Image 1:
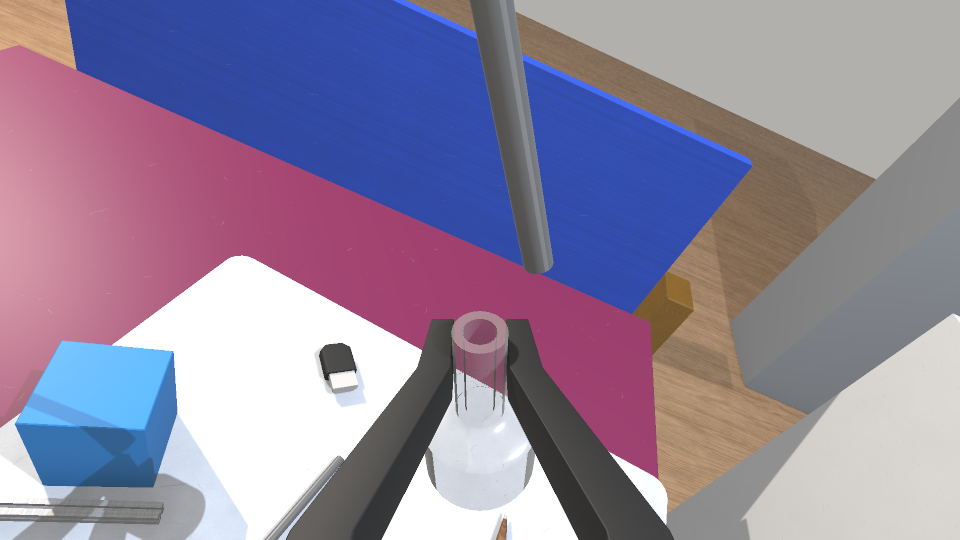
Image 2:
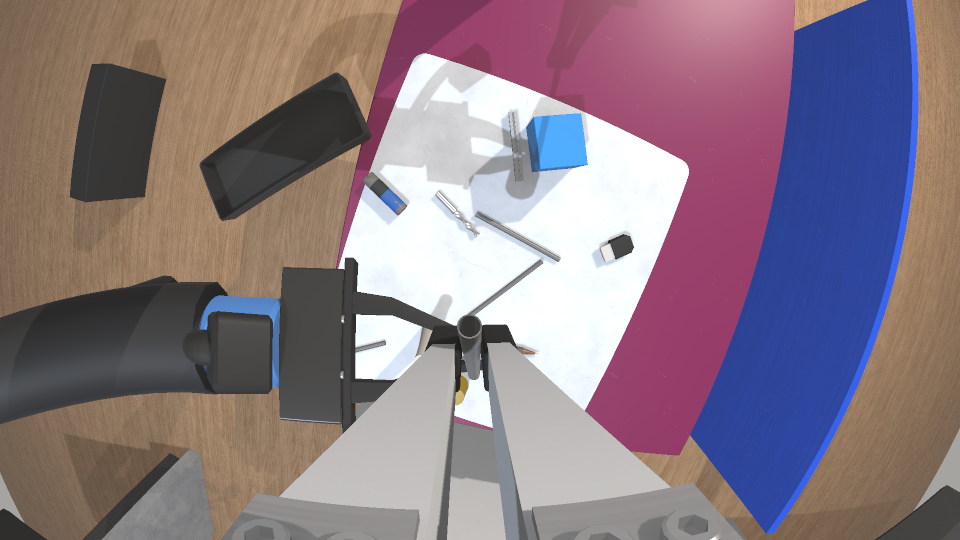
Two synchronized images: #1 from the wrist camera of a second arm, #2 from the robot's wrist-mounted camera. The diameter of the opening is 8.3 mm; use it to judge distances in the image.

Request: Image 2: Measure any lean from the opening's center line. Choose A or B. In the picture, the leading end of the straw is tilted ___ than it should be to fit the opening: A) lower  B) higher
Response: A
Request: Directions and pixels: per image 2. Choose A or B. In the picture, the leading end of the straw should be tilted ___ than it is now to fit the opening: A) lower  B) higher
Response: B
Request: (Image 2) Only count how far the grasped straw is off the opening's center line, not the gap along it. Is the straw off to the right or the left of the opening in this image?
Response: The right
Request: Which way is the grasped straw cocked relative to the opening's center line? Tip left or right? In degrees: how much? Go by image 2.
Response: right, 1°
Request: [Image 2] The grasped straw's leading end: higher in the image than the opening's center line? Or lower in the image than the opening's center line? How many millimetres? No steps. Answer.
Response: lower, 12.9 mm
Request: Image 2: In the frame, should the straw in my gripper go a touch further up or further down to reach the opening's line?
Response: up
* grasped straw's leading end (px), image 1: [538, 263]
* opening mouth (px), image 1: [480, 331]
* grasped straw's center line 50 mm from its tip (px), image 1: [496, 28]
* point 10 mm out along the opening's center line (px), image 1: [480, 301]
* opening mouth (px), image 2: [468, 350]
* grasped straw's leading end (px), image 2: [473, 374]
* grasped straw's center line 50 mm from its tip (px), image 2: [472, 363]
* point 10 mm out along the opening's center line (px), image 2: [468, 351]
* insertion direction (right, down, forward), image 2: [-0.02, 0.15, 0.99]
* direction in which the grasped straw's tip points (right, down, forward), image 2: [-0.01, 0.35, 0.94]
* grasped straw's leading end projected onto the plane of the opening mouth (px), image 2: [473, 371]
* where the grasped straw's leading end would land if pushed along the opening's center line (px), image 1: [532, 322]
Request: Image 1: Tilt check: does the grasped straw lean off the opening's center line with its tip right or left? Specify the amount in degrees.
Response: right, 12°
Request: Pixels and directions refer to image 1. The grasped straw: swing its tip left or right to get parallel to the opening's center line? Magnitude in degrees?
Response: left, 12°
